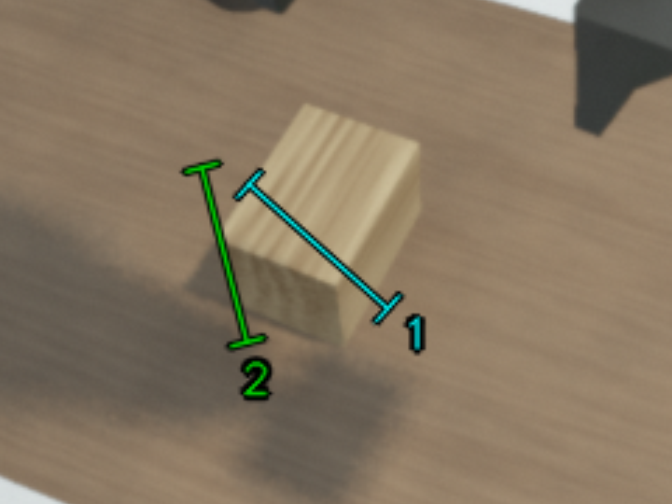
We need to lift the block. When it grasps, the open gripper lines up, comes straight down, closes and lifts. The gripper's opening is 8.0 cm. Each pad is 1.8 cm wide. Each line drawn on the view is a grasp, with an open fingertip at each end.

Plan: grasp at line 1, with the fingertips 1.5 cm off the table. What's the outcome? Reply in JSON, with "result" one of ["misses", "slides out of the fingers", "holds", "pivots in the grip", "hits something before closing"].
{"result": "holds"}
